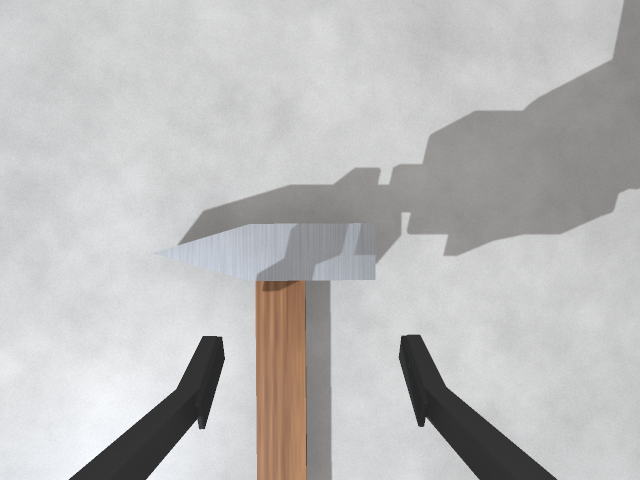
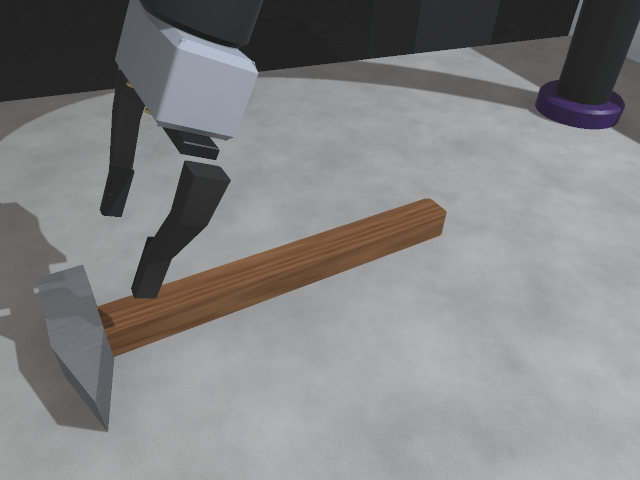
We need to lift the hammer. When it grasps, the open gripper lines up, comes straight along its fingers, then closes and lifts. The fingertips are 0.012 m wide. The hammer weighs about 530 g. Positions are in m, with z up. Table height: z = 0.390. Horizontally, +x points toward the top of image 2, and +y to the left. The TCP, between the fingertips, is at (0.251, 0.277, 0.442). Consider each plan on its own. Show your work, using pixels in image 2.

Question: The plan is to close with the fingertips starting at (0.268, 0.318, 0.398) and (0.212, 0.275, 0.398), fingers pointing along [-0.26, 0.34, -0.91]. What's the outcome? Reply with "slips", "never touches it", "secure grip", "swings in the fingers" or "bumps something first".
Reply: Open fingertips: (83, 281) and (124, 352)
Their height above the table: 0.008 m
Way in: clear.
The fingers overlap it by 0.017 m from their tips.
Width at the pads: 0.059 m
Once gripped, the pads press on it about 10° from head-on.
Weight: about 530 g
Center of mass: (112, 321)
The pads can hold that.
Answer: secure grip

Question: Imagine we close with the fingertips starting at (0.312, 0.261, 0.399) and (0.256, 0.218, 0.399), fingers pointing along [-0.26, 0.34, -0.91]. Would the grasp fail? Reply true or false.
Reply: Open fingertips: (184, 240) and (234, 298)
Their height above the table: 0.009 m
Way in: a finger hits the hammer at (253, 282).
Answer: true

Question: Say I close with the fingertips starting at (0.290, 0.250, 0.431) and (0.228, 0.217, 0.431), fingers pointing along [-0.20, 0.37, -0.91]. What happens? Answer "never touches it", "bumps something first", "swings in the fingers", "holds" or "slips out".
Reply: Open fingertips: (188, 224) and (225, 294)
Their height above the table: 0.041 m
Way in: clear.
Between the pads: nothing. They close 0.020 m short of it.
Answer: never touches it

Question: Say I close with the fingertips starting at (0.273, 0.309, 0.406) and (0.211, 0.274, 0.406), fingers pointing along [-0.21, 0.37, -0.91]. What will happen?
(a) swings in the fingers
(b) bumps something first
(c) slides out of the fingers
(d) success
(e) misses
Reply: Open fingertips: (97, 268) and (123, 345)
Their height above the table: 0.016 m
Way in: clear.
The fingers overlap it by 0.008 m from their tips.
Width at the pads: 0.023 m
Once gripped, the pads press on it head-on.
Weight: about 530 g
Center of mass: (112, 321)
The pads can hold that.
Answer: d

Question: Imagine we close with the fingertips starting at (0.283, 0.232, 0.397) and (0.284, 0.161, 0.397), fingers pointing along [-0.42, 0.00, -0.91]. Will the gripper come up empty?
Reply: Open fingertips: (219, 271) and (323, 273)
Their height above the table: 0.007 m
Way in: a finger hits the hammer at (334, 247).
Answer: Yes.
